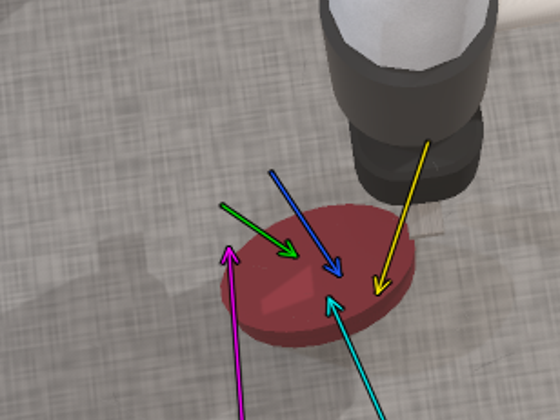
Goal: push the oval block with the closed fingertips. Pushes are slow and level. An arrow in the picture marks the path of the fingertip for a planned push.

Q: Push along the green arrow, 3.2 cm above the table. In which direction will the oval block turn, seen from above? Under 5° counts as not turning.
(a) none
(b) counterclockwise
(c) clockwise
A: a
